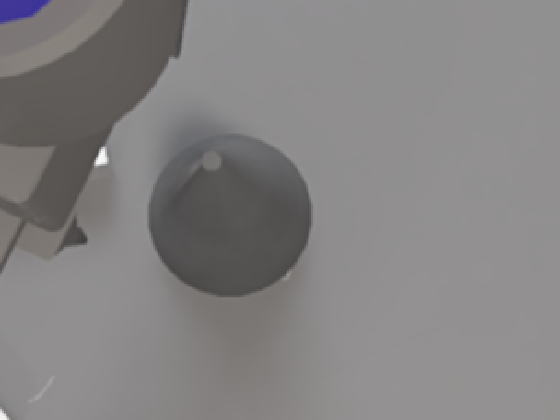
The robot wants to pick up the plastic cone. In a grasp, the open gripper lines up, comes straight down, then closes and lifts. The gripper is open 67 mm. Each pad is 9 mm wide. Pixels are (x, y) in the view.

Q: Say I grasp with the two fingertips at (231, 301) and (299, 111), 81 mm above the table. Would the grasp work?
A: No.
